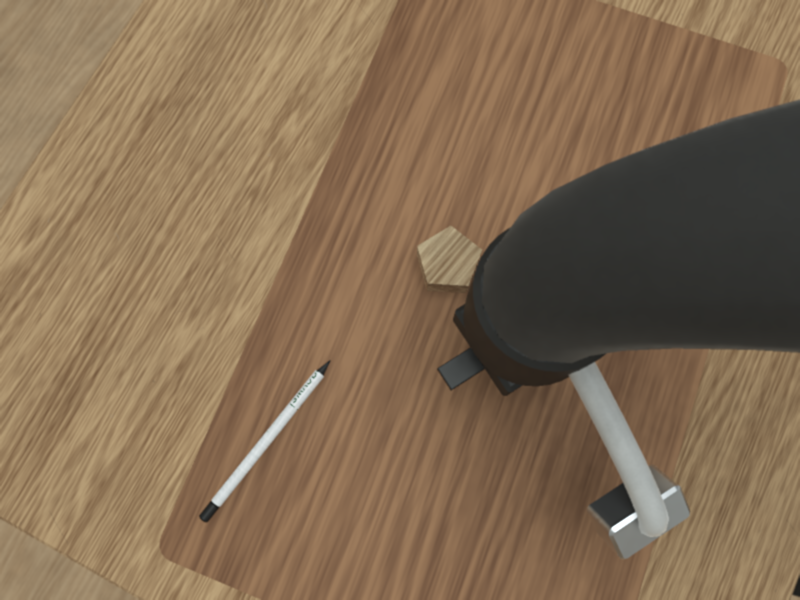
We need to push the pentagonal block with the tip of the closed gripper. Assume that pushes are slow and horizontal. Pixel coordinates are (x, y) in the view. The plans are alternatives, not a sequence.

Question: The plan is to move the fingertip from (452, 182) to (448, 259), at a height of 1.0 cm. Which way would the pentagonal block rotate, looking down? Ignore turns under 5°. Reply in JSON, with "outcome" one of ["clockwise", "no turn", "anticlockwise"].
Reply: {"outcome": "no turn"}

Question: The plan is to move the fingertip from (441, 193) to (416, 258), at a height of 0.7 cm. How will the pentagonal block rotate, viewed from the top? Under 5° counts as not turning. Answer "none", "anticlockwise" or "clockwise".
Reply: anticlockwise

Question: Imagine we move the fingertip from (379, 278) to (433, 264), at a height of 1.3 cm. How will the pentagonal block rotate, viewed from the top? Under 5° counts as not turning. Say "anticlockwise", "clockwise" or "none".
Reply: none

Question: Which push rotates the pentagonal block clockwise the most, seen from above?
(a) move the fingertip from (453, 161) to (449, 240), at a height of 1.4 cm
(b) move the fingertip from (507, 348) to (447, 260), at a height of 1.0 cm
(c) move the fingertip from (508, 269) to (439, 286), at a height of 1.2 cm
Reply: (c)

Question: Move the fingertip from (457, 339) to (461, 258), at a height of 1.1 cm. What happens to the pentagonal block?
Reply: It slides, and turns counterclockwise by about 45° (seen from above).

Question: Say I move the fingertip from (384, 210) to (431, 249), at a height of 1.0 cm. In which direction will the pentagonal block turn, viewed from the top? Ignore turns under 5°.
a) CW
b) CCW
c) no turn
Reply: c
